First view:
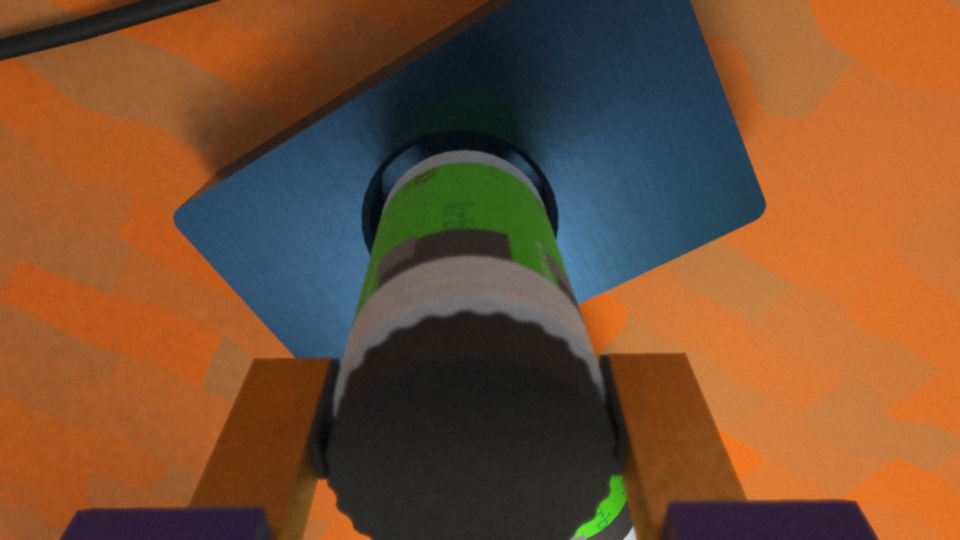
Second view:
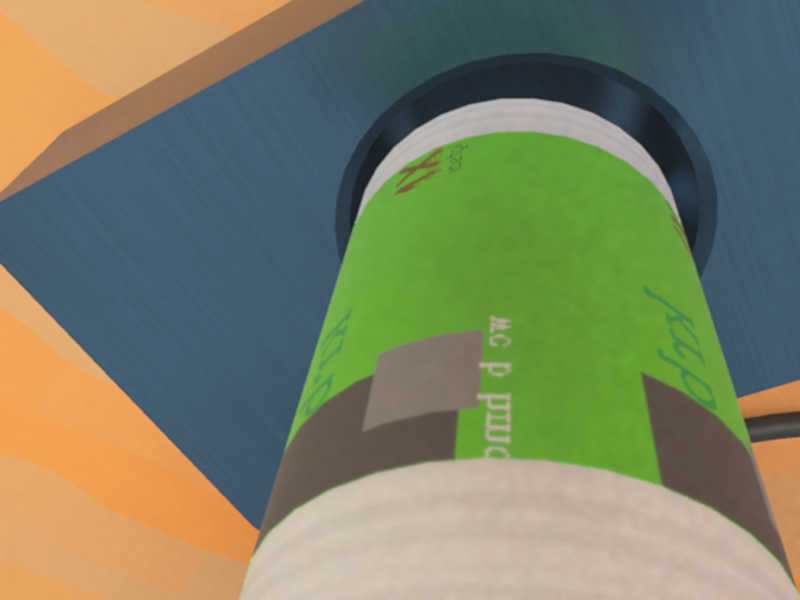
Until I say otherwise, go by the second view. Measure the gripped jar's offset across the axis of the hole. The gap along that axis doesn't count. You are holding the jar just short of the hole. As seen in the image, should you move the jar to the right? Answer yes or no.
Yes

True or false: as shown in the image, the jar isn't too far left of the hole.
False

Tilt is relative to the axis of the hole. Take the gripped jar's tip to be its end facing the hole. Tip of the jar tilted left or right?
Right
